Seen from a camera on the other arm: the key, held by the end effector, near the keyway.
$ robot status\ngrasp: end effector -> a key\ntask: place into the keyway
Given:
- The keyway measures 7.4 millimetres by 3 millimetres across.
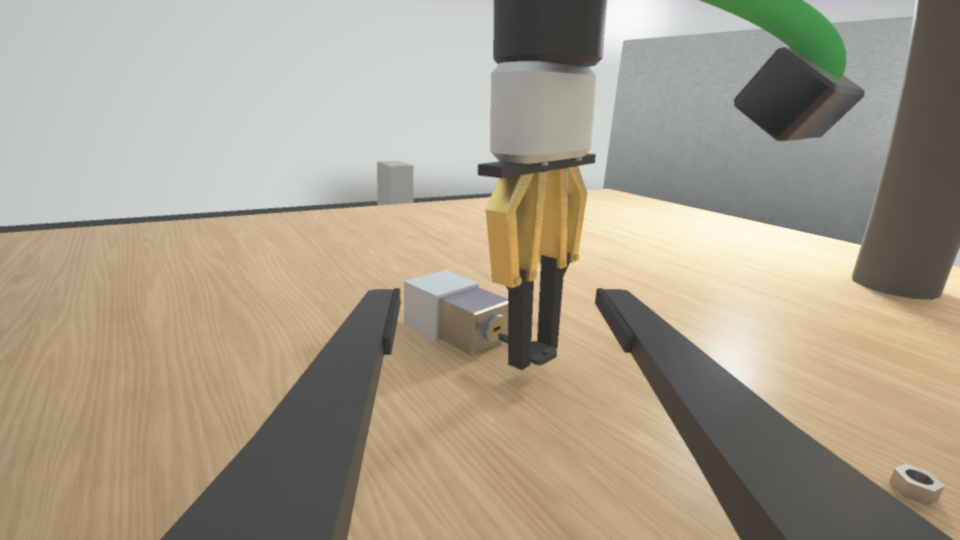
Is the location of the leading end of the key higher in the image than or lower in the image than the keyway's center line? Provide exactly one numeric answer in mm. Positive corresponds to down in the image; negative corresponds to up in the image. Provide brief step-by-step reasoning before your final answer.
Tip at (498,335), keyway at (496,328)
Gap along the axis ≈ 5.2 mm
Pushed straight in, it lands at (493,332)
Its miss has a component of 4.8 px down in the image
Scale that way ≈ 1.46 px/mm
Offset = 4.8 / 1.46 = 3.3 mm
Answer: 3.3

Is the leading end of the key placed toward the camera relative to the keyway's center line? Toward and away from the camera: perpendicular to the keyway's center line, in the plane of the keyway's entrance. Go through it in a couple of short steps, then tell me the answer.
Tip at (498,335), keyway at (496,328)
Gap along the axis ≈ 5.2 mm
Pushed straight in, it lands at (493,332)
Its miss has a component of 1.8 px toward the camera
Scale that way ≈ 0.87 px/mm
Offset = 1.8 / 0.87 = 2.1 mm
Answer: Yes
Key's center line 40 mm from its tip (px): (546,357)
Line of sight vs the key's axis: 54°
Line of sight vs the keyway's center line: 54°
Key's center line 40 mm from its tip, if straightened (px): (546,357)
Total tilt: 0°
